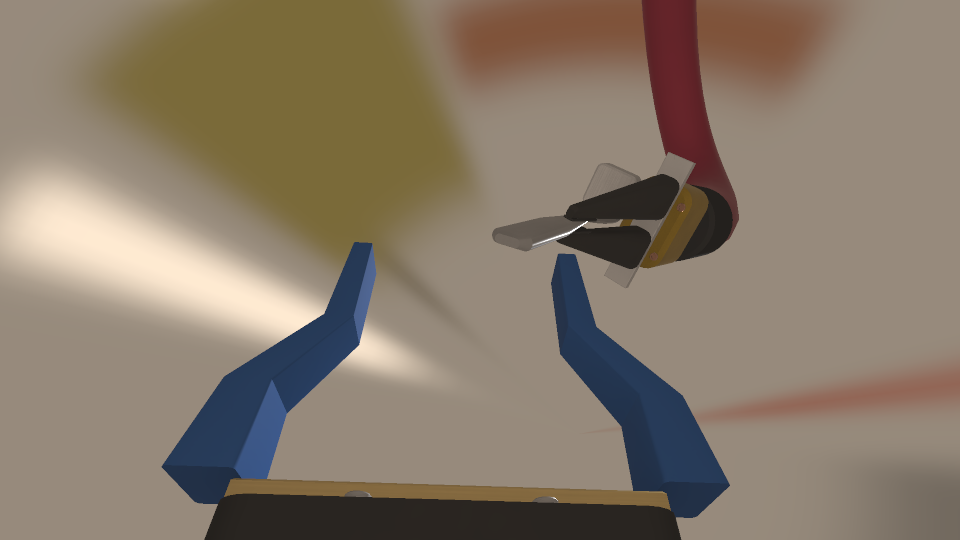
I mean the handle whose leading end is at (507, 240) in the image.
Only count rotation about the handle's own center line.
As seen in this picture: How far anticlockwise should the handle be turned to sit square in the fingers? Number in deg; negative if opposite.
-12
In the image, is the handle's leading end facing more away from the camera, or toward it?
Toward
